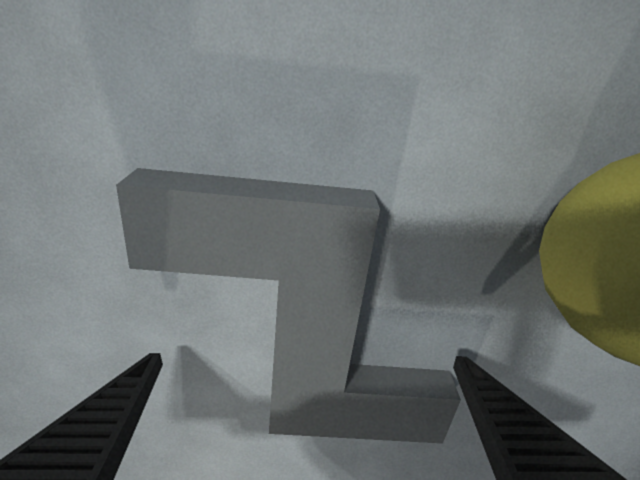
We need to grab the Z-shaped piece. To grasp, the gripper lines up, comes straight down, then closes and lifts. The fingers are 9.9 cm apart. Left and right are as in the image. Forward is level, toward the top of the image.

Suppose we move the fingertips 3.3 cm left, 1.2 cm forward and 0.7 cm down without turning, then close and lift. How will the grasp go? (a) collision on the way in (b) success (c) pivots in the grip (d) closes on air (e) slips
b
